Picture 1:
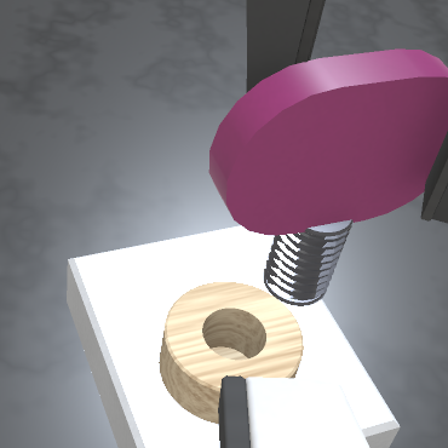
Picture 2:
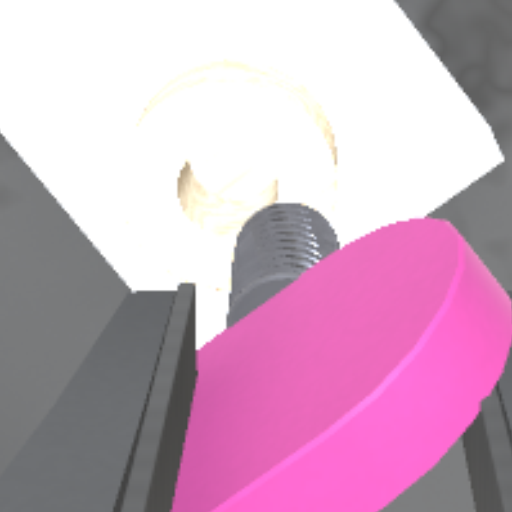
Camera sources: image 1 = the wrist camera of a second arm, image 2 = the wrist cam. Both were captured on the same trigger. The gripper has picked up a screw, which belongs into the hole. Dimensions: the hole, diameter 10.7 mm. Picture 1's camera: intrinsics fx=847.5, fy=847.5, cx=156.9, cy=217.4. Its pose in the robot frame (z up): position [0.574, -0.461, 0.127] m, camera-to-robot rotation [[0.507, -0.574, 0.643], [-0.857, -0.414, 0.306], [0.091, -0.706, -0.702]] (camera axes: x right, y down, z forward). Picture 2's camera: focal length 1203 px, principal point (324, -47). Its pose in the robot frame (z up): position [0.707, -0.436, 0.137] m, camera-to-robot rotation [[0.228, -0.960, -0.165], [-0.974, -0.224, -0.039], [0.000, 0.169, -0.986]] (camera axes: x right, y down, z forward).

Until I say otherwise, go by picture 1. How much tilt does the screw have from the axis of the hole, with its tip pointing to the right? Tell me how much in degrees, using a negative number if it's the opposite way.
-1.4
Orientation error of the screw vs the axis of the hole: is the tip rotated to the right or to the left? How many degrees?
left, 1.4°
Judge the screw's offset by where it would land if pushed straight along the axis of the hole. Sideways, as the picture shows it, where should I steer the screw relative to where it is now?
Further left
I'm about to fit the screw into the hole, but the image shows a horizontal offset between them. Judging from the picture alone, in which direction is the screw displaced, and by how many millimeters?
Right, 7 mm.
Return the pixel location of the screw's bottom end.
(294, 282)
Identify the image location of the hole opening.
(234, 333)
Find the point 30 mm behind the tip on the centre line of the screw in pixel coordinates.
(348, 128)
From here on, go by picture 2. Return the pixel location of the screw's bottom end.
(287, 250)
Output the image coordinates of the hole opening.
(227, 189)
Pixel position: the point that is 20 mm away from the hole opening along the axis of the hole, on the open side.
(210, 270)
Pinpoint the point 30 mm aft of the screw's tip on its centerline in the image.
(284, 432)
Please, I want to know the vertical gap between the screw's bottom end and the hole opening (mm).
16 mm
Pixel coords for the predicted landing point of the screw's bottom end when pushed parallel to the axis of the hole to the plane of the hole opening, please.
(291, 188)
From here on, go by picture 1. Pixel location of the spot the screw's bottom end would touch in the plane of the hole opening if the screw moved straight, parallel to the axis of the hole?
(274, 344)
